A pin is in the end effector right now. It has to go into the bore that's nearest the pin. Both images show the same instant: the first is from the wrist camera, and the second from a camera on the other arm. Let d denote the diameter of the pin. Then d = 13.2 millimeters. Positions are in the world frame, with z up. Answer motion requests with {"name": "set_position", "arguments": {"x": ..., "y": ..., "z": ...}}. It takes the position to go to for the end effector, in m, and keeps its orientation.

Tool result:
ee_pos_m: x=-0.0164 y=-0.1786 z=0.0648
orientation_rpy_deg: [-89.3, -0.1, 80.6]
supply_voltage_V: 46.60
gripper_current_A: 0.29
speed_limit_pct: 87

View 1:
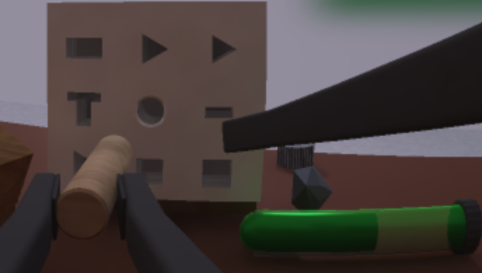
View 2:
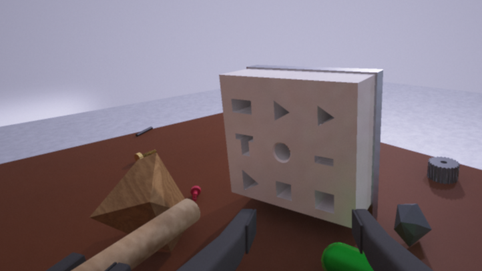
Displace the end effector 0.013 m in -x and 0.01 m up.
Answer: {"name": "set_position", "arguments": {"x": -0.0294, "y": -0.1786, "z": 0.0748}}
